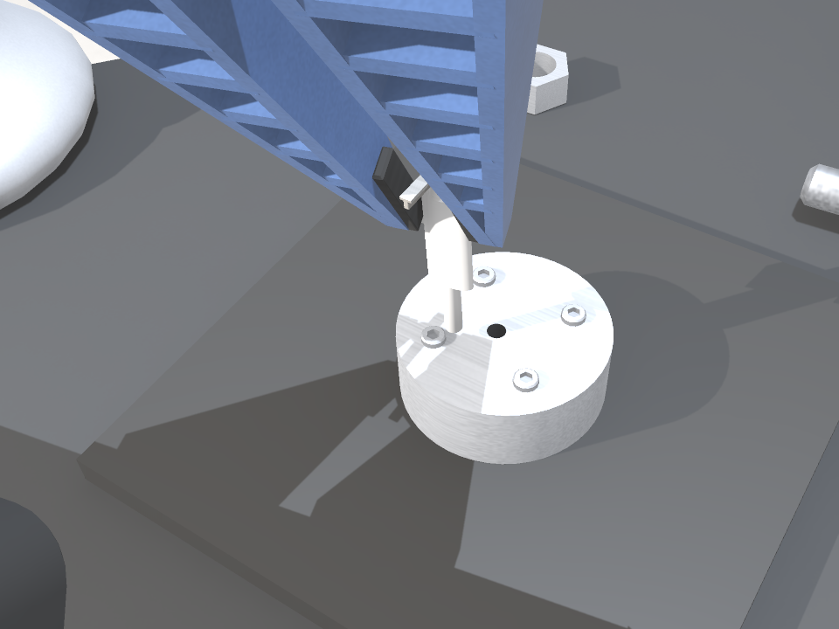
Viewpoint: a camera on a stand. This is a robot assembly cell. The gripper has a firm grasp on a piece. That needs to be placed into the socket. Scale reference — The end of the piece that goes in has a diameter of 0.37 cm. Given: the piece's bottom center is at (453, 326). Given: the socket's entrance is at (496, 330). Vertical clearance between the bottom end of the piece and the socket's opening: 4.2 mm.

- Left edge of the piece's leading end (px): (445, 326)
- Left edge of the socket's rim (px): (486, 330)
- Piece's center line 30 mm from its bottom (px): (446, 217)
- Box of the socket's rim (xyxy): [486, 323, 506, 338]
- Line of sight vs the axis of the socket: 41 deg
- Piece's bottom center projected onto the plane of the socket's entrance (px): (454, 340)
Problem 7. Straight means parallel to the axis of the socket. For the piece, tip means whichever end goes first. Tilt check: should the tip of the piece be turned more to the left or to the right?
left
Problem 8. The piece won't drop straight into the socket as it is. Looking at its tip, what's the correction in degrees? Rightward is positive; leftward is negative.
-2°
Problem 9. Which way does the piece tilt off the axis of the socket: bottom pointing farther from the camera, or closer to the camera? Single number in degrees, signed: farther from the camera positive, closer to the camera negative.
-1
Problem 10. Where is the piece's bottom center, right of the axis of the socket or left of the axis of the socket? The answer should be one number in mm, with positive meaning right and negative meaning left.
-8.8
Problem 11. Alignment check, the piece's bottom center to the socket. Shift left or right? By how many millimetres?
Right, 8.8 mm
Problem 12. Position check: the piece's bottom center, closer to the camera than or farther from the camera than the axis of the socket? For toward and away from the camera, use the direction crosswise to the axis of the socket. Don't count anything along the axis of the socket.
Closer
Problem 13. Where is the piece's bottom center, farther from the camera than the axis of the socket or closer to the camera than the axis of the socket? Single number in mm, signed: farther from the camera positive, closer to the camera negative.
-2.5
